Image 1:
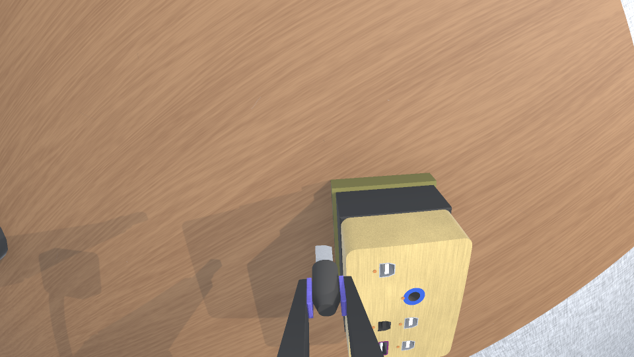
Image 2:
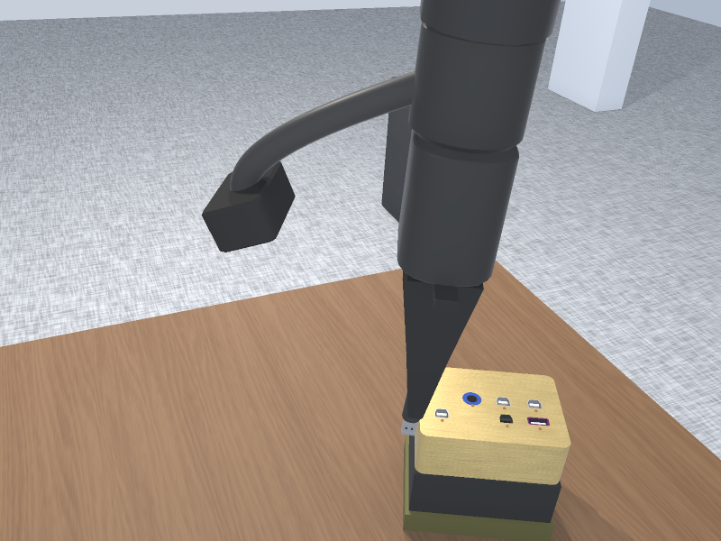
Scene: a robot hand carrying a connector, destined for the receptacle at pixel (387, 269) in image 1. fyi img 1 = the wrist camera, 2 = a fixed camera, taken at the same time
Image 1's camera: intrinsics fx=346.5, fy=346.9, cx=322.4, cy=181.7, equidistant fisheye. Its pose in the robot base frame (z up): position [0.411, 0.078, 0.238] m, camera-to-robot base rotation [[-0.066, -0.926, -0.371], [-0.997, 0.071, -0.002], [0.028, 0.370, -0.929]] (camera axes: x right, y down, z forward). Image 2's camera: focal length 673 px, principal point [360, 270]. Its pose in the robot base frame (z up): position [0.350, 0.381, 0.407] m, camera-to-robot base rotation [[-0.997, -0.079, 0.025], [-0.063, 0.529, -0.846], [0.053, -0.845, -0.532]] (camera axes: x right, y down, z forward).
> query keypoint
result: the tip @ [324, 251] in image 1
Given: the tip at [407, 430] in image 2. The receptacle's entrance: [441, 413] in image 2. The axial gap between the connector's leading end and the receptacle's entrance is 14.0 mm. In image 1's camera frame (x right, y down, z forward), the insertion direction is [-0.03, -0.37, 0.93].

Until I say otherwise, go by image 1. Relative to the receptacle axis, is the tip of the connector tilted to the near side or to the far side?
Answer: near side
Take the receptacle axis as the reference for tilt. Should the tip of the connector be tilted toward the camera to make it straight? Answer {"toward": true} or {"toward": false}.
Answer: {"toward": false}
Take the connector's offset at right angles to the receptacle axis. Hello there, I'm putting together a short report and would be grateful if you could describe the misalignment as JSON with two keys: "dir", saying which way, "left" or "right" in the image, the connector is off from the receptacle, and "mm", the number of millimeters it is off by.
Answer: {"dir": "left", "mm": 29}
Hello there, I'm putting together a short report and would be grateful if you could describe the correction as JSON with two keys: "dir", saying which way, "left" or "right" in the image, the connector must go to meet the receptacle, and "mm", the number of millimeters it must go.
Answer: {"dir": "right", "mm": 29}
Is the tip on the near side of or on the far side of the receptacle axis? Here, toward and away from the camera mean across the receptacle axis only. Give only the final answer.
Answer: near side
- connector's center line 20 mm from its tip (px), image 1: [325, 281]
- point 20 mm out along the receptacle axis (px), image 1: [394, 293]
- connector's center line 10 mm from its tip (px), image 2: [410, 419]
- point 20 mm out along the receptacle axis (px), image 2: [445, 390]
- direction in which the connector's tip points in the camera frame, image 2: [-0.14, 0.83, 0.54]
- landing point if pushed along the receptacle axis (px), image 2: [405, 446]
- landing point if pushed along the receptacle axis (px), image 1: [323, 236]
